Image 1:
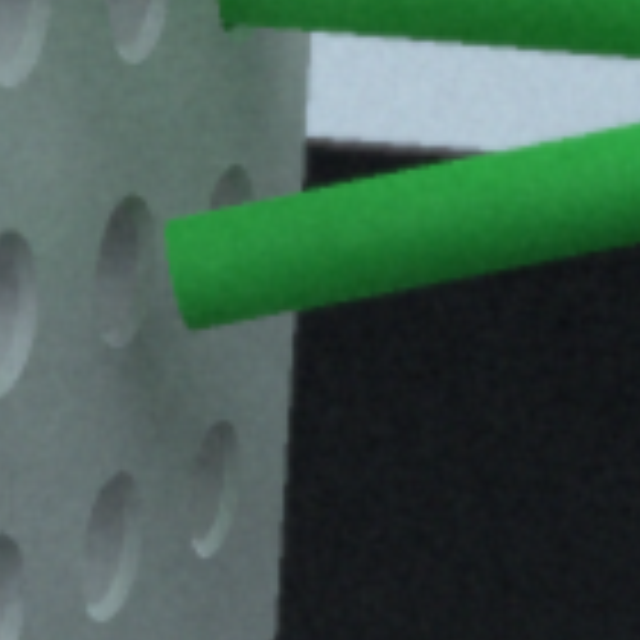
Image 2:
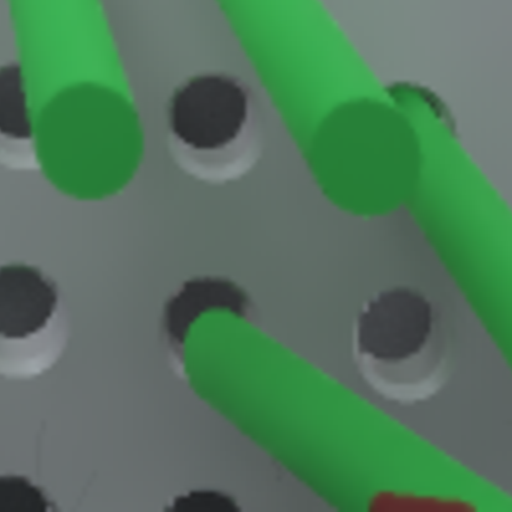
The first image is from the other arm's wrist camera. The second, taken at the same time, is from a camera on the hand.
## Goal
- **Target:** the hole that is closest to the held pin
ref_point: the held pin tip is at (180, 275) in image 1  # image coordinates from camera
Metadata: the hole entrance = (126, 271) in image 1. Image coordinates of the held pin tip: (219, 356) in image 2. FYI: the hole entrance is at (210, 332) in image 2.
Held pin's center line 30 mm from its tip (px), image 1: (587, 193)
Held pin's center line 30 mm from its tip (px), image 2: (375, 472)
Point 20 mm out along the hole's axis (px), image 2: (256, 467)
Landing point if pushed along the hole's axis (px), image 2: (210, 330)
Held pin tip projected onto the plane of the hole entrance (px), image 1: (126, 268)
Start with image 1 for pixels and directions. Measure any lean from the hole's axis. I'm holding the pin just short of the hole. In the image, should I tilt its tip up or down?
Up
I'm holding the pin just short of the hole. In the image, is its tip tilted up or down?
Down
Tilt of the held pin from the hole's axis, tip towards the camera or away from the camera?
Towards
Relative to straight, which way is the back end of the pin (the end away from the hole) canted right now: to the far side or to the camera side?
Far side
